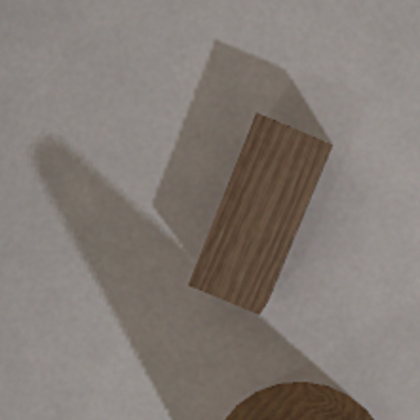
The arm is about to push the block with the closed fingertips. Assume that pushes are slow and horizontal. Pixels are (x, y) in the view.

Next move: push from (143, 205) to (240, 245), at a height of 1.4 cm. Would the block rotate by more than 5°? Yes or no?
Yes
